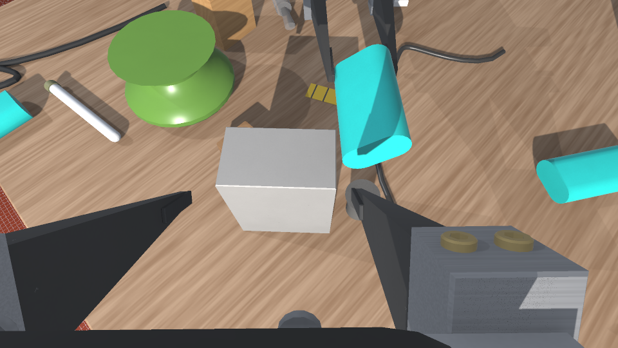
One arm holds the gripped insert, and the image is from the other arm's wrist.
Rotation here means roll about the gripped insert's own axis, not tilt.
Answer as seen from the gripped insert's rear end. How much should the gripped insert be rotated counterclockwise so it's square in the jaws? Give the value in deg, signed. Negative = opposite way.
32
